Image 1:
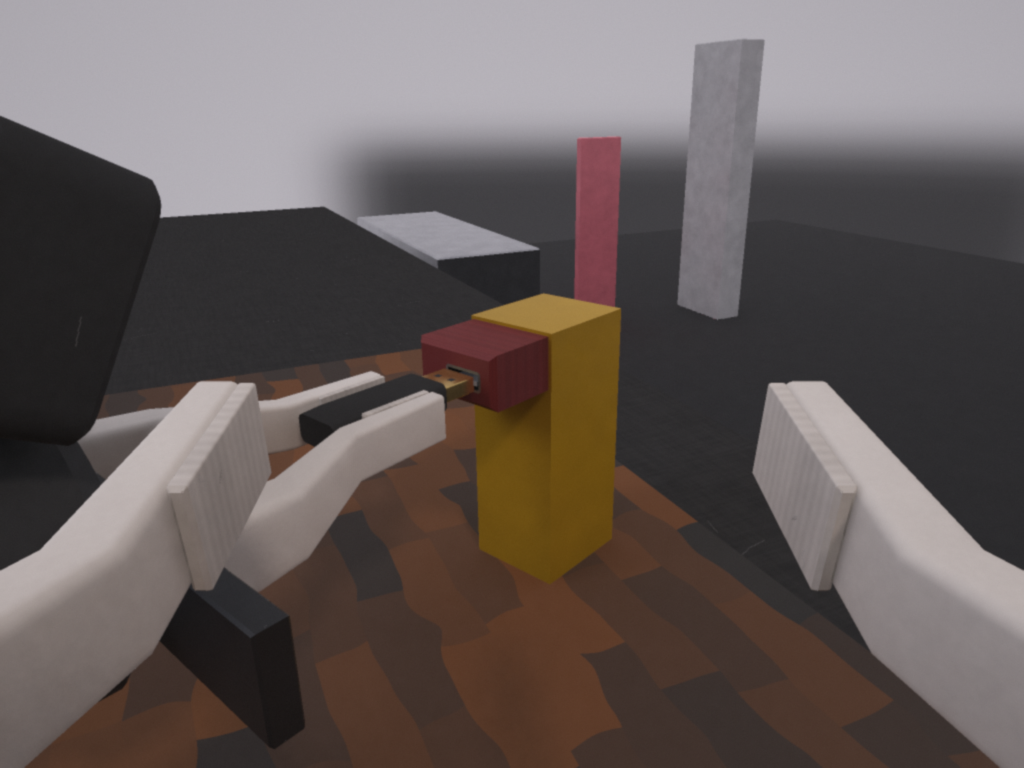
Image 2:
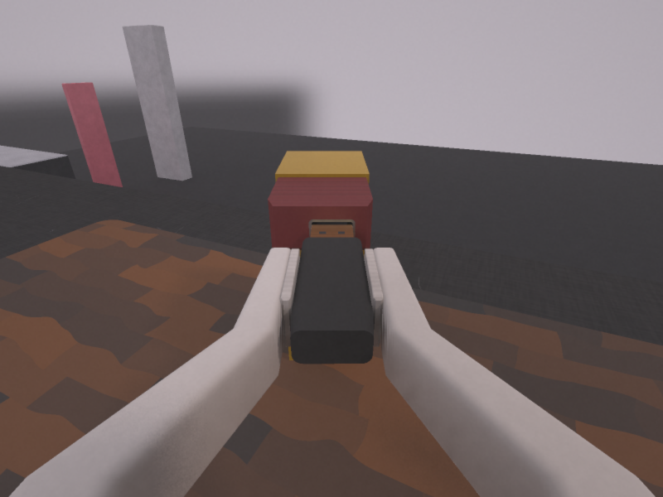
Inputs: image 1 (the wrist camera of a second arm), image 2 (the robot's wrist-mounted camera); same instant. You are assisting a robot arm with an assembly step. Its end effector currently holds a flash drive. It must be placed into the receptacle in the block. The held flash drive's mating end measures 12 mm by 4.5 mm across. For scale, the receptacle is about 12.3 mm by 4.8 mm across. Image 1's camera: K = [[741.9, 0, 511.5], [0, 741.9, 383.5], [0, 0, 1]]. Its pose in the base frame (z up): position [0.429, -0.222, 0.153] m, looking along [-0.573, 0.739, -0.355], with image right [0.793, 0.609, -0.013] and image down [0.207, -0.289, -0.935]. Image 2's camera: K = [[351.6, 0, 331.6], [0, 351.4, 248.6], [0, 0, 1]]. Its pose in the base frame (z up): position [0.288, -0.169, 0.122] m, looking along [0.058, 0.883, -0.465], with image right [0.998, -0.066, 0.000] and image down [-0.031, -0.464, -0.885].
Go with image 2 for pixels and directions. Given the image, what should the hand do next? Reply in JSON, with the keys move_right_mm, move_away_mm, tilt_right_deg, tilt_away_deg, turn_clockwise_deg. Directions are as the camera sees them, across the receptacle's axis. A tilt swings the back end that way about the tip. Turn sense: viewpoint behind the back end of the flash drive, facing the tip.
{"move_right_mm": 0.0, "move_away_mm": 0.0, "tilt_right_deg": 0, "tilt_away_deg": 0, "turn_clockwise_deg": 0}
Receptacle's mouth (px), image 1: [463, 378]
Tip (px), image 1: [459, 379]
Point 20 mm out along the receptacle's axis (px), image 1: [410, 398]
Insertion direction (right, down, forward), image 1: [0.66, -0.27, 0.70]
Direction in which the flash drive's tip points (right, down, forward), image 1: [0.66, -0.28, 0.70]
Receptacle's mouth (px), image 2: [332, 229]
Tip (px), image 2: [332, 231]
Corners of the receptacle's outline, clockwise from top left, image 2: [311, 222], [352, 222], [352, 236], [311, 236]
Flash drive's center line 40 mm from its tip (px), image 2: [332, 316]
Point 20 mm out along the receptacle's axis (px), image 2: [332, 262]
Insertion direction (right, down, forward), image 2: [0.00, -0.46, 0.89]
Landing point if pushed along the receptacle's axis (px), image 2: [332, 229]
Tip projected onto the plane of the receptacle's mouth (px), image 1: [462, 378]
